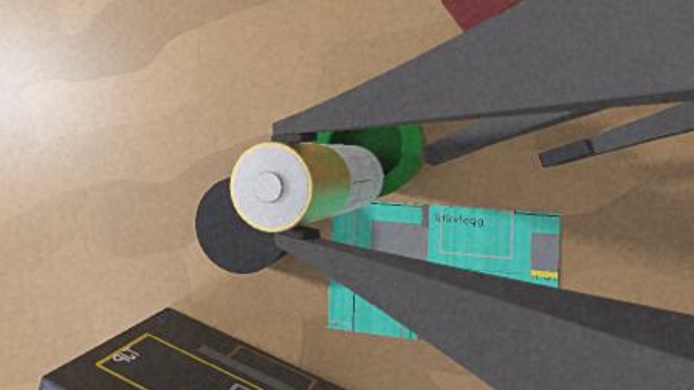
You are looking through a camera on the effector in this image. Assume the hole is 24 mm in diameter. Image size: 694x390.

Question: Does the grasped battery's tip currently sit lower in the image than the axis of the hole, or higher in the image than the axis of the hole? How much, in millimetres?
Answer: lower, 10.7 mm
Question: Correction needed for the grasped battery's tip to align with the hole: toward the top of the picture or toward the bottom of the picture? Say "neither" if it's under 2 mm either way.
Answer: up
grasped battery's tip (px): [353, 176]
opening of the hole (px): [365, 144]
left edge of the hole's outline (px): [329, 144]
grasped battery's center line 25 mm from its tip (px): [329, 179]
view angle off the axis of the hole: 7 degrees
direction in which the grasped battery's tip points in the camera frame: [0.43, 0.04, 0.90]
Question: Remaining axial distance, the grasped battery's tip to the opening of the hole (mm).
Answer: Can't tell exactly when looking along the axis: probably 0 to 21 mm. A side view would settle it.
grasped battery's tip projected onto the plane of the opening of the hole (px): [353, 176]
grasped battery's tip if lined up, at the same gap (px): [364, 144]
